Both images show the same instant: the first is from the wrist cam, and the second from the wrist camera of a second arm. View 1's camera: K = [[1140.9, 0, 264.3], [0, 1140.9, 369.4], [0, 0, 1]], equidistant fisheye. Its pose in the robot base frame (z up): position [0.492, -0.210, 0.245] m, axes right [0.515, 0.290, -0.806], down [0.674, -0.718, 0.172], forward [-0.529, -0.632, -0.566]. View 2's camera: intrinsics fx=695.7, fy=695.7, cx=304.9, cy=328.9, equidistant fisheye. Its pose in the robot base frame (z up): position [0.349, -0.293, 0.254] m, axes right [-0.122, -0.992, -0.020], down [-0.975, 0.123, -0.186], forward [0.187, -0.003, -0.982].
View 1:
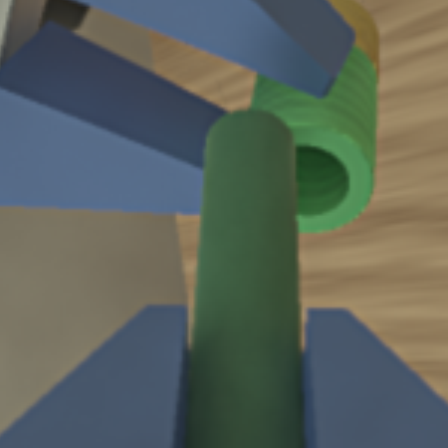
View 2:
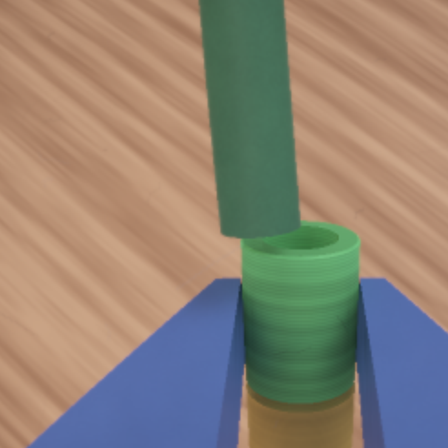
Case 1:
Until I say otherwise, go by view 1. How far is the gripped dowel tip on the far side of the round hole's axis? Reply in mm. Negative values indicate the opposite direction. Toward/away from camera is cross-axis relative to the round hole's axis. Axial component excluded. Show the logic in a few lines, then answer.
View 1: tip at [250, 146], round hole at [305, 181]
View 2: tip at [260, 228], round hole at [300, 237]
Let g be the gap along the axis, d the offset away from view 1's camera, and s the offset to the right in view 1
s ≈ -8.7 mm
In view 1 it looks -4.1 mm out along the axis: 0.6 g + 0.8 d + 0.03 s = -4.1
In view 2 it looks 1.4 mm out along the axis: 0.95 g + 0.07 d + 0.3 s = 1.4
Solving: g = 4.8 mm, d = -8.4 mm
Answer: -8.4
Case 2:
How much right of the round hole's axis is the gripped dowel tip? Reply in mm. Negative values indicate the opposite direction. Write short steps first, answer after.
Tip at [250, 146], round hole at [305, 181]
Gap along the axis ≈ 4.8 mm
Pushed straight in, it lands at [253, 127]
Its miss has a component of 59.1 px left
Scale that way ≈ 6.79 px/mm
Offset = 59.1 / 6.79 = 8.7 mm
Answer: -8.7
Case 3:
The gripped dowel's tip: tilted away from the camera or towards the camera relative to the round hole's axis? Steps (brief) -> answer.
If it were straight, the gripped dowel would be seen about 36° from end-on
It's seen about 33° from end-on
Its rear end leans 36 - 33 = 3° towards the camera, so its tip points away from the camera
Answer: Away
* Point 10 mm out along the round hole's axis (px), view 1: [300, 223]
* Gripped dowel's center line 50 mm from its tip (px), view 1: [245, 397]
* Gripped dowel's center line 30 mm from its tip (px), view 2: [244, 36]
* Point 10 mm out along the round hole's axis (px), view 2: [300, 180]
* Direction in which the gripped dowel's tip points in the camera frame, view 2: [0.07, 0.93, 0.36]
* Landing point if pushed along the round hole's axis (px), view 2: [261, 257]
